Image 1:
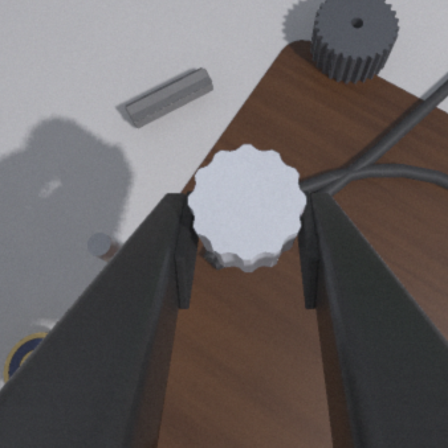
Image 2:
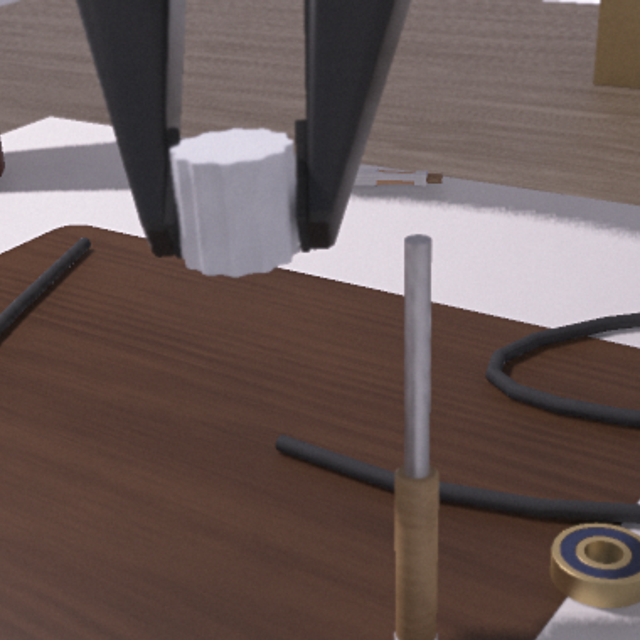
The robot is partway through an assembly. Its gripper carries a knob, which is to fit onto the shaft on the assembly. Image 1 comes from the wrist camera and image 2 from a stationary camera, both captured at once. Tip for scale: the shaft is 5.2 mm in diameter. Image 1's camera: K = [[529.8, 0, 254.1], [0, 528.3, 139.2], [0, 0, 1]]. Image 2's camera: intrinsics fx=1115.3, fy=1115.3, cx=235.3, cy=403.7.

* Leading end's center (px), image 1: (248, 222)
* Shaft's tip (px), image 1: (98, 244)
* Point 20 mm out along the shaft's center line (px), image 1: (68, 225)
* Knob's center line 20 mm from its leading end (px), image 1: (247, 201)
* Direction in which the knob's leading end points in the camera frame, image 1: [0.00, 0.35, 0.94]
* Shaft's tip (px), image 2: (417, 239)
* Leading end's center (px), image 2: (241, 254)
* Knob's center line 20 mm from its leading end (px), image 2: (231, 149)
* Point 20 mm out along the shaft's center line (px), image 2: (418, 134)
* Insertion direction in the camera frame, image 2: [0.08, 0.87, 0.49]
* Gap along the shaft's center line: 0.4 mm
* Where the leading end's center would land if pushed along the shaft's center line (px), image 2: (241, 255)
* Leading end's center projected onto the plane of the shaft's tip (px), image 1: (248, 222)
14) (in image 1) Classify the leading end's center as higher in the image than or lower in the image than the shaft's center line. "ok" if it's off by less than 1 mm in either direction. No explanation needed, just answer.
Higher
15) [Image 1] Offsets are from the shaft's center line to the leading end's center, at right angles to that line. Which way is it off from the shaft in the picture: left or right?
Right
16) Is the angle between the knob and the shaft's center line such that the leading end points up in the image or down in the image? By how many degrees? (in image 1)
Up, 1 deg
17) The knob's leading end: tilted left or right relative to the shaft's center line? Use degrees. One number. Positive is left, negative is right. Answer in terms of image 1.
1
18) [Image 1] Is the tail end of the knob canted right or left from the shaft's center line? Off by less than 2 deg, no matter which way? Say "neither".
neither
